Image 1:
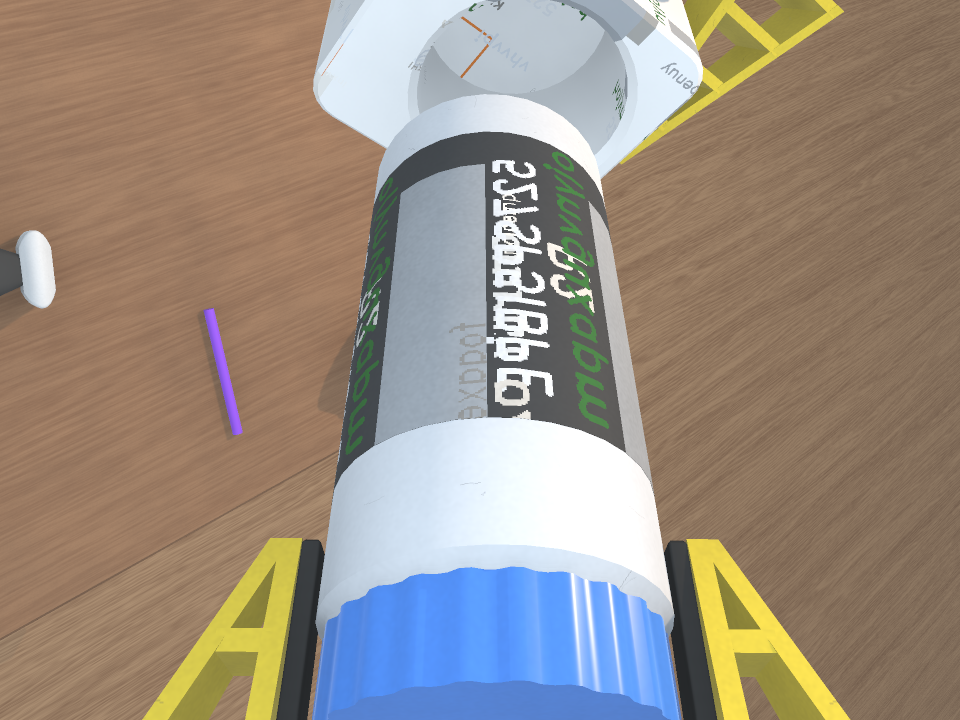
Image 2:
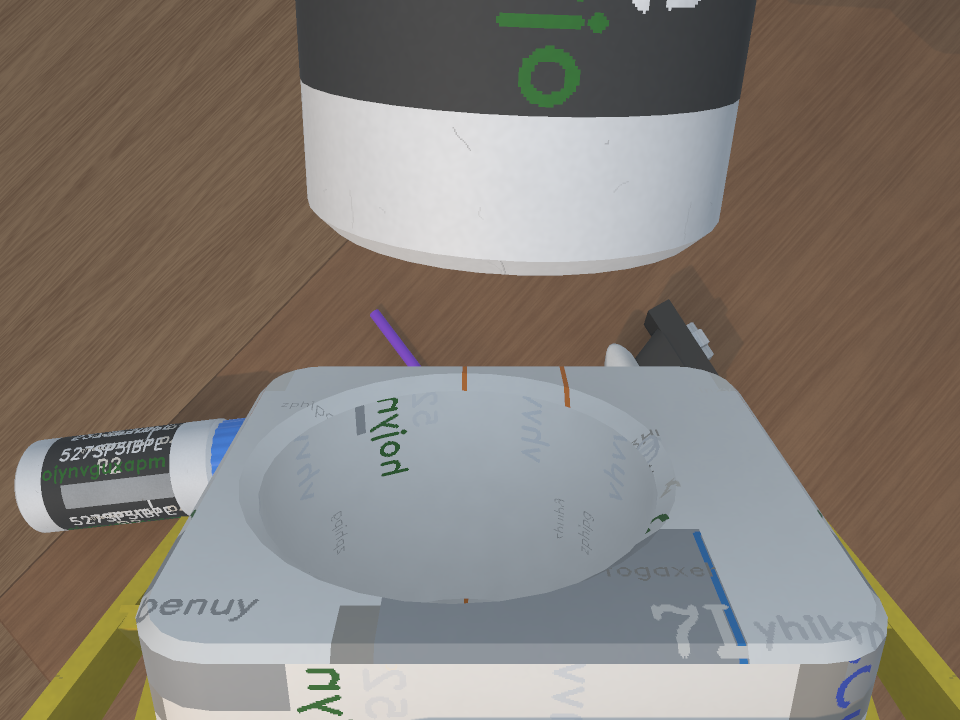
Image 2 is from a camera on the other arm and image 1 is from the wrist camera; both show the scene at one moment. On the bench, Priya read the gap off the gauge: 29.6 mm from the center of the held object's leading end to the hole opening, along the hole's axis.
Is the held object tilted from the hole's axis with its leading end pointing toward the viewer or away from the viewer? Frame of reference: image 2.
Away

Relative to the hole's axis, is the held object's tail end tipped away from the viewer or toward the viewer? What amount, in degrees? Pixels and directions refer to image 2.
2.6 degrees toward

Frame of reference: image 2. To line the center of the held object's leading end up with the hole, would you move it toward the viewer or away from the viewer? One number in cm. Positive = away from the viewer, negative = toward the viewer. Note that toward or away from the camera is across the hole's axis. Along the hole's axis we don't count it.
-0.50

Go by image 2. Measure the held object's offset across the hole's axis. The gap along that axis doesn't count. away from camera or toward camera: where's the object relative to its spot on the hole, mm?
away from camera, 5.0 mm

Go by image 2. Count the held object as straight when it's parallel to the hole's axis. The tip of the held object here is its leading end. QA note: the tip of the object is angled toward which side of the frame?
Left

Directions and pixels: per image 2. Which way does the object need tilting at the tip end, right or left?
Right
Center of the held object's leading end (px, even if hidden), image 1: (488, 189)
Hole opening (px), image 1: (522, 104)
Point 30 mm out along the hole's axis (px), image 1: (527, 190)
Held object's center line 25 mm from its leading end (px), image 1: (489, 271)
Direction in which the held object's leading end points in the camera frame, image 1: [0.00, -0.74, 0.67]
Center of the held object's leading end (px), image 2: (511, 213)
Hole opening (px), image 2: (458, 460)
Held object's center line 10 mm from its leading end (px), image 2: (516, 122)
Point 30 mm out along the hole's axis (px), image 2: (455, 219)
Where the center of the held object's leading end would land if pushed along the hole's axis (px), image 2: (508, 440)
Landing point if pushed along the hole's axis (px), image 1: (487, 105)

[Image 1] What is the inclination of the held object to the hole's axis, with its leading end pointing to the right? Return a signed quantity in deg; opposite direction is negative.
-0.2
